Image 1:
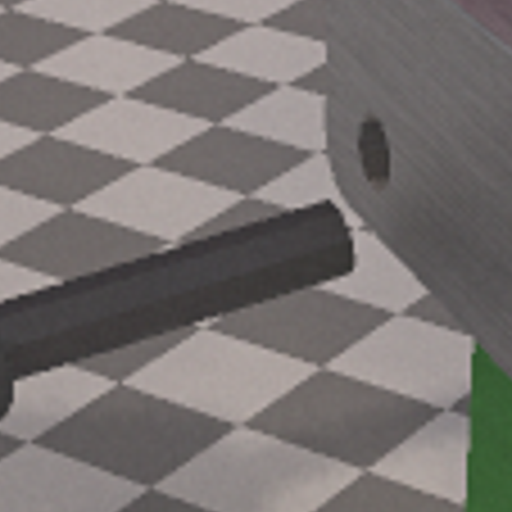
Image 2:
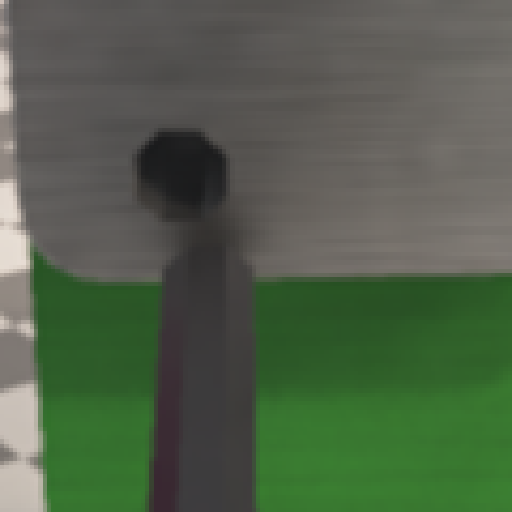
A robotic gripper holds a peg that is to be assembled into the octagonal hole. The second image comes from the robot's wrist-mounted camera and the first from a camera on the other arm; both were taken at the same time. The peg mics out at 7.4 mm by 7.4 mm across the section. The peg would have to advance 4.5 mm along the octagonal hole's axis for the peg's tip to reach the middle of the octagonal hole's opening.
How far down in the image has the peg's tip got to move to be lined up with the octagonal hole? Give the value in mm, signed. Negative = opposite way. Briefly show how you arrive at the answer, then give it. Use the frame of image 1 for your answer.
Tip at (339, 236), octagonal hole at (374, 151)
Gap along the axis ≈ 4.5 mm
Pushed straight in, it lands at (380, 230)
Its miss has a component of 78.4 px down in the image
Scale that way ≈ 9.82 px/mm
Offset = 78.4 / 9.82 = 8.0 mm
So: -8.0
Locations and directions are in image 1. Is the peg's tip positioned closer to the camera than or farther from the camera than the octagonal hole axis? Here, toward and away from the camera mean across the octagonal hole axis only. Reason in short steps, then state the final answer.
Image 1: tip at (339, 236), octagonal hole at (374, 151)
Image 2: tip at (208, 284), octagonal hole at (180, 176)
Let g be the gap along the axis, d the offset away from image 1's camera, and s the offset downward in image 1
s ≈ 8.0 mm
In image 1 it looks 4.7 mm out along the axis: 0.93 g + 0.37 d - 0.01 s = 4.7
In image 2 it looks 3.4 mm across the axis (right is positive): -0.81 d + 0.59 s = 3.4
Solving: g = 4.5 mm, d = 1.6 mm
So: farther
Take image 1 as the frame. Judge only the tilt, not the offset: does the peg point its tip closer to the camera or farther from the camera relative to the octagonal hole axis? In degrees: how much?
closer, 4°
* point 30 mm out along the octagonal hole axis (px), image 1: (93, 193)
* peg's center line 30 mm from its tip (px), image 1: (63, 323)
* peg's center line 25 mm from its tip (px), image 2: (204, 468)
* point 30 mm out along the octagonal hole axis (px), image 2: (162, 318)
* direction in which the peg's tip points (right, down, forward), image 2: [0.01, -0.45, 0.89]
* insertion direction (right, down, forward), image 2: [0.02, -0.30, 0.95]
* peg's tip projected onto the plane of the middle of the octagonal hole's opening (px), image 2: (210, 264)
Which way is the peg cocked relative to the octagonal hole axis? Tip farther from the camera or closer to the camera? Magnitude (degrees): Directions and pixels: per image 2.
closer, 9°
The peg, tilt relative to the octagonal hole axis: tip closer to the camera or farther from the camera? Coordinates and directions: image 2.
closer
